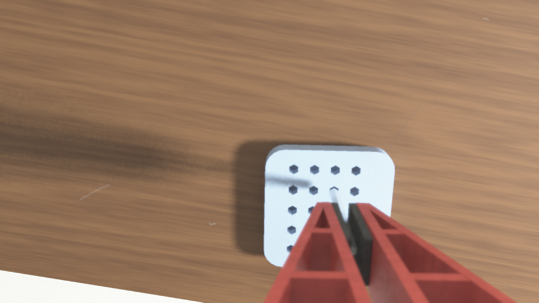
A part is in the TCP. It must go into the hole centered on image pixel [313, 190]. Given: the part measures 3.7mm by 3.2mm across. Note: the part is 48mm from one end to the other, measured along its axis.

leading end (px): (333, 192)
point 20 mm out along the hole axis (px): (317, 210)
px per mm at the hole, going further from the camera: 2.4
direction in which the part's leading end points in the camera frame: [0.02, -0.28, 0.96]
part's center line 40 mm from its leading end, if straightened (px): (347, 239)

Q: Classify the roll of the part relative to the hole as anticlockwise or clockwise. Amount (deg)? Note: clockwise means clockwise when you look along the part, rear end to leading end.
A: 0°

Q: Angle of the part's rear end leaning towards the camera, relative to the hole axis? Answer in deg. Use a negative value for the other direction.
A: 0

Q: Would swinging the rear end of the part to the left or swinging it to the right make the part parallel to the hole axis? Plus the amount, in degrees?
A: 0°

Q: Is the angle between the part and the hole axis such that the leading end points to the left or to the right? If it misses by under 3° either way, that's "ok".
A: ok
